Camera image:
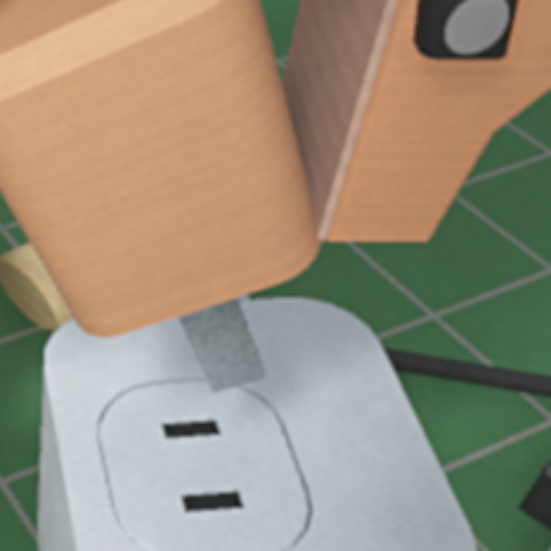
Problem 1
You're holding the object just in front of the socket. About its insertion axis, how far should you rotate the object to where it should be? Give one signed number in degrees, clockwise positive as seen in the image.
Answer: -6°

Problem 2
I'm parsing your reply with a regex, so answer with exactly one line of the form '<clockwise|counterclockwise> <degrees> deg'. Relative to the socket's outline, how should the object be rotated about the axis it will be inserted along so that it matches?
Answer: counterclockwise 6 deg

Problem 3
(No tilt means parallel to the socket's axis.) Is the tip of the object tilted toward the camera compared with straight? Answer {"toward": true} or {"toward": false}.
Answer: {"toward": false}

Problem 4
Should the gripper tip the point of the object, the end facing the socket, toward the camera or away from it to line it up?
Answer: Toward the camera

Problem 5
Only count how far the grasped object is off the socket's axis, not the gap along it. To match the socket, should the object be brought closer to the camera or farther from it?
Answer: Closer

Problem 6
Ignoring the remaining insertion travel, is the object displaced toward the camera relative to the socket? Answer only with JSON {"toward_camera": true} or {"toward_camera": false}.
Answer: {"toward_camera": false}

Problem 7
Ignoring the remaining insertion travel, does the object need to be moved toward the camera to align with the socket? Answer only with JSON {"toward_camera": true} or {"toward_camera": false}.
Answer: {"toward_camera": true}

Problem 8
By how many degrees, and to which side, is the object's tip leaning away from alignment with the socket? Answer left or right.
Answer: 23 degrees, right
